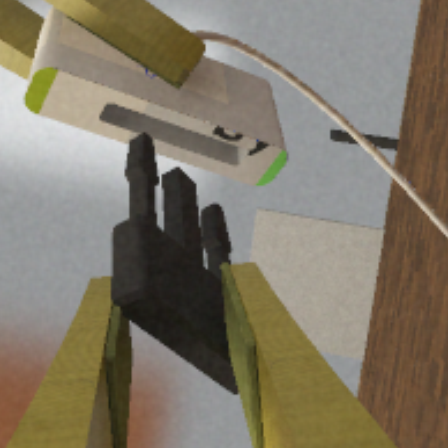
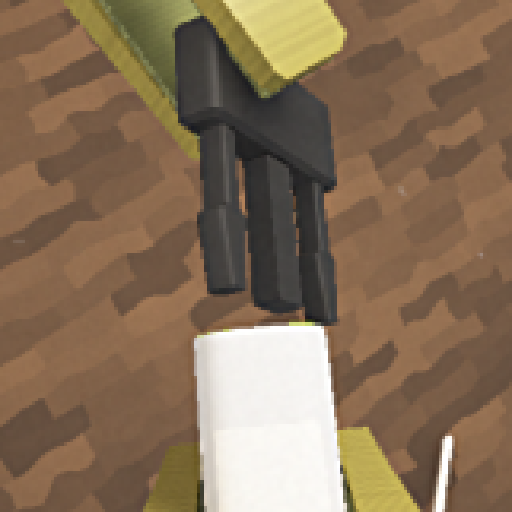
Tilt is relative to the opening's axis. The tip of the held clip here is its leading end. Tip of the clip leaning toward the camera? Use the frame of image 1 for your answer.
Yes
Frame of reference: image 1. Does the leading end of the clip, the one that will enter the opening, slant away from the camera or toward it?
toward
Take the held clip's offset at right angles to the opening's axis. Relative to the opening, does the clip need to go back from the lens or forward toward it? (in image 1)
Forward toward the lens, 3.9 mm.
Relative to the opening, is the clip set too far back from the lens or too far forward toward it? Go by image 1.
Too far back from the lens, 3.9 mm.
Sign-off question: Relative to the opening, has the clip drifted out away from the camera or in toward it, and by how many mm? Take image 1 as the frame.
Out away from the camera, 3.9 mm
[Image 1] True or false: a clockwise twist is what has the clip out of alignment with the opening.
True
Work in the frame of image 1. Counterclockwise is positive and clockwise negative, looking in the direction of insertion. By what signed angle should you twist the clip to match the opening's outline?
+30°
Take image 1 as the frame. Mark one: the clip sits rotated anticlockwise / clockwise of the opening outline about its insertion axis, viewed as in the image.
clockwise
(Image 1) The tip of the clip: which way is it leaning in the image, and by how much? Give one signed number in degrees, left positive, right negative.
2°
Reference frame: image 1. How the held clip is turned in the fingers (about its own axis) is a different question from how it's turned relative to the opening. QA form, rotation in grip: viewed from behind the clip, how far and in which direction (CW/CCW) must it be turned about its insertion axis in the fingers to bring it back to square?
32° CW
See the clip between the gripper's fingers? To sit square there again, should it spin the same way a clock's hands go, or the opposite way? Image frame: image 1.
It should spin the same way as a clock's hands, by 32°.
